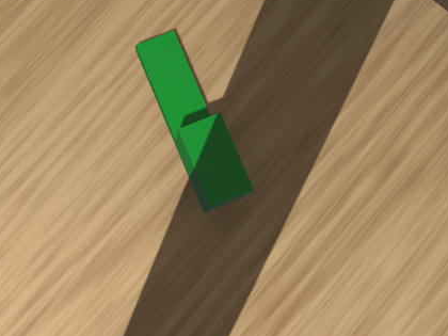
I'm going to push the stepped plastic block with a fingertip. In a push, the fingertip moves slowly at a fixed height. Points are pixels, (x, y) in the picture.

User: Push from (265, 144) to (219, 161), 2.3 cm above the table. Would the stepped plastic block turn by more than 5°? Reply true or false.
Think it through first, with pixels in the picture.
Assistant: In the picture, it goes mostly left.
The center of mass is at (201, 143). Projected to the push's height, it's at (202, 139).
The push's line passes below the center of mass.
Pushing left, below the center of mass, turns it clockwise.
Answer: true
